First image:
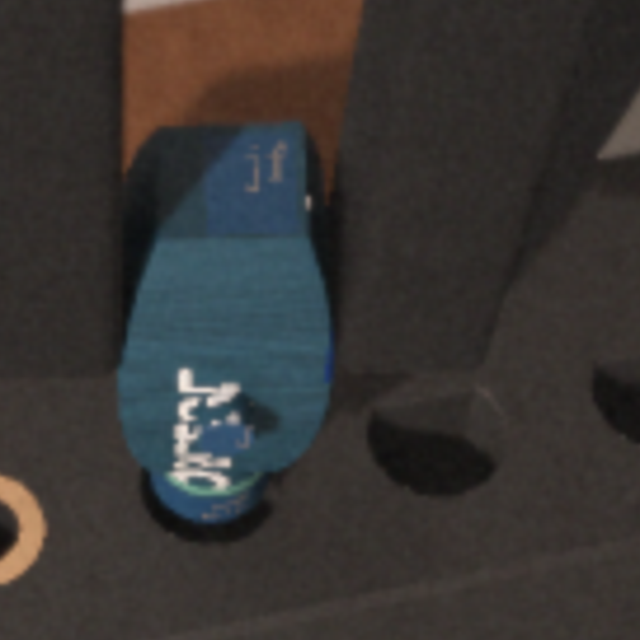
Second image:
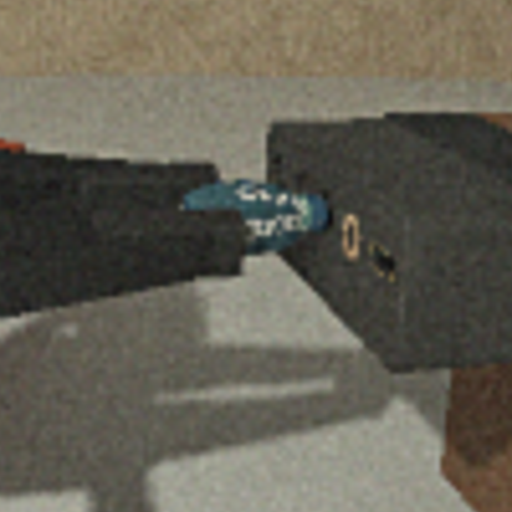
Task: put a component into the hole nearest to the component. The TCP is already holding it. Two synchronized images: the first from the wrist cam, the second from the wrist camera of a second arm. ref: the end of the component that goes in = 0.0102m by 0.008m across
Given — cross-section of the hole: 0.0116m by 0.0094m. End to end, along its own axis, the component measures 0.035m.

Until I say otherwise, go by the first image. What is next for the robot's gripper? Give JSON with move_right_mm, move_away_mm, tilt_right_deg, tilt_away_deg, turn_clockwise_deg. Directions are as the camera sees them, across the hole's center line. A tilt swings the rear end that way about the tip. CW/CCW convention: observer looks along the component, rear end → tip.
{"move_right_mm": 0.1, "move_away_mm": -0.3, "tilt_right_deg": 1, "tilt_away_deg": 0, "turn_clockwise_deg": -12}
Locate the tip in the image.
(210, 471)
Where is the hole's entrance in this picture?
(210, 481)
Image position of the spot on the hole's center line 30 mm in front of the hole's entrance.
(232, 246)
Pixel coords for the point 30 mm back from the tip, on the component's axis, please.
(227, 233)
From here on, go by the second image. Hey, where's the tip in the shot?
(319, 214)
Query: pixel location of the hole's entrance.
(324, 213)
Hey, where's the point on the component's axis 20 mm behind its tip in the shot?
(245, 218)
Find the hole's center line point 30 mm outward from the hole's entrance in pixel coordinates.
(211, 218)
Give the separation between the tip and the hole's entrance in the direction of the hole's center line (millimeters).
1 mm
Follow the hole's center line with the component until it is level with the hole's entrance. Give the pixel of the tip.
(323, 214)
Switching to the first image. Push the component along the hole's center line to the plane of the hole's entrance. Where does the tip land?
(209, 478)
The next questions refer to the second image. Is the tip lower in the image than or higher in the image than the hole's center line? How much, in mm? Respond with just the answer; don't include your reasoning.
0 mm
